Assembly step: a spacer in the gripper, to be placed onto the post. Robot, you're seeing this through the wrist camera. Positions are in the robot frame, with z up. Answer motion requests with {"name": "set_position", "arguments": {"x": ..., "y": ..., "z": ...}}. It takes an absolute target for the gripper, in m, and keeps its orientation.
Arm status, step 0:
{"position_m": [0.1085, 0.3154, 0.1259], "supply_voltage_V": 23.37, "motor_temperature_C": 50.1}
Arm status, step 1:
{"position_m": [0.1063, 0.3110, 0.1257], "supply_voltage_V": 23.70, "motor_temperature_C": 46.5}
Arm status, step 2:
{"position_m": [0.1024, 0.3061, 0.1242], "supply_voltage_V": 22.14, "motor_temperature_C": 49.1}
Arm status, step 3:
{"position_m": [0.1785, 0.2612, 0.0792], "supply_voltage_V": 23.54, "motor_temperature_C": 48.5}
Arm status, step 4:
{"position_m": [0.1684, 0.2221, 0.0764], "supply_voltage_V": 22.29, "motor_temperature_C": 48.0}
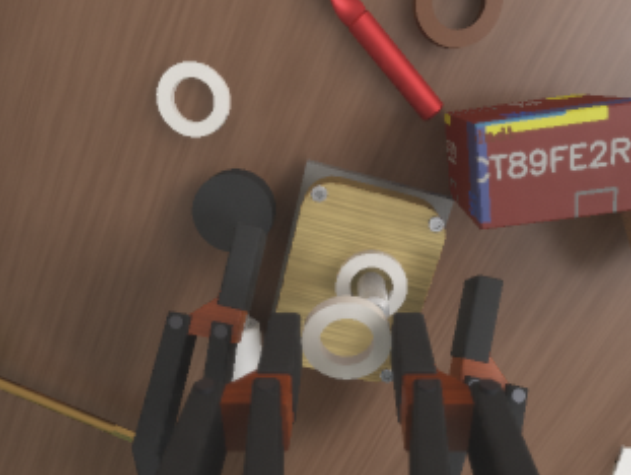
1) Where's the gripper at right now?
[0.1684, 0.2221, 0.0764]

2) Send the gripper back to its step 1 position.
{"name": "set_position", "arguments": {"x": 0.1063, "y": 0.3110, "z": 0.1257}}
